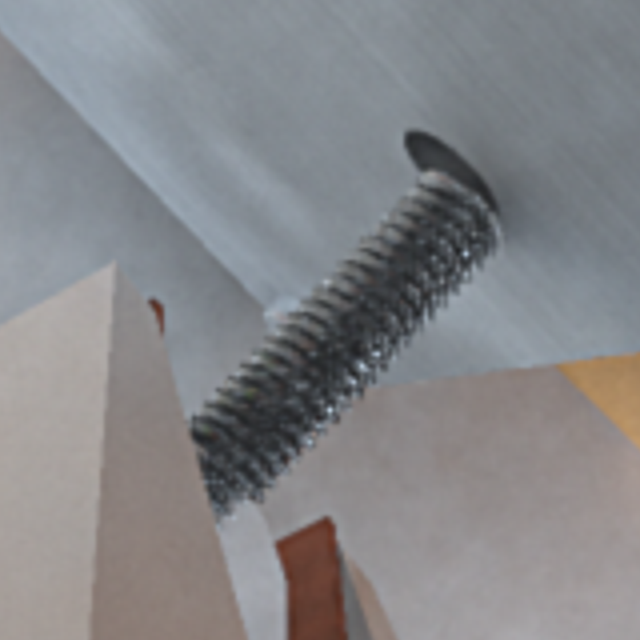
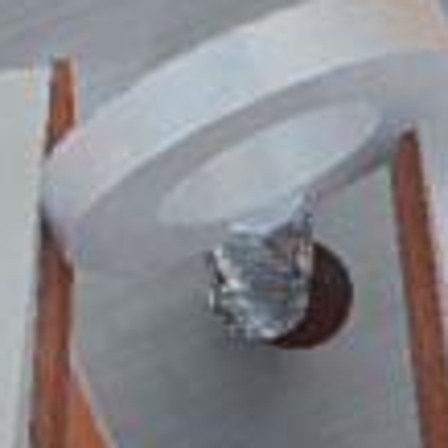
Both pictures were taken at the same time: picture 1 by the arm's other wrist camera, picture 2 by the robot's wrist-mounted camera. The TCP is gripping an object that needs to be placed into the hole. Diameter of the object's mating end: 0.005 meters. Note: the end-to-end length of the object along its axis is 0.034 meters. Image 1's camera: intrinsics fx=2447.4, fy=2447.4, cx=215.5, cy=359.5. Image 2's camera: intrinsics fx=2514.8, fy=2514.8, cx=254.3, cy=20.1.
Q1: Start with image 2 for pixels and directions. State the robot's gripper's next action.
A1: Shift the object 2 mm to the right. Then push it straight in.
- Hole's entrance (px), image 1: (450, 176)
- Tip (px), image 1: (466, 207)
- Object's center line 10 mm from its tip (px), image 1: (316, 364)
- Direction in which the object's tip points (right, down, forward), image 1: [0.68, -0.70, 0.21]
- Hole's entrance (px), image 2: (296, 293)
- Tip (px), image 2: (258, 290)
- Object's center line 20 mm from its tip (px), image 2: (255, 171)
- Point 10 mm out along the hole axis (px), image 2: (298, 239)
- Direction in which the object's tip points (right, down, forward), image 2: [0.01, 0.35, 0.94]
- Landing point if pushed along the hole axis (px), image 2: (258, 291)
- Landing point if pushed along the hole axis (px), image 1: (468, 204)
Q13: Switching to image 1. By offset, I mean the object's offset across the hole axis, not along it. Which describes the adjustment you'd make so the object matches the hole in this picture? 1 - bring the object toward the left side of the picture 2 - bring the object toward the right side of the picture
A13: 1
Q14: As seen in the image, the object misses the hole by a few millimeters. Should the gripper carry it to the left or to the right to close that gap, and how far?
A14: To the left, 1 mm
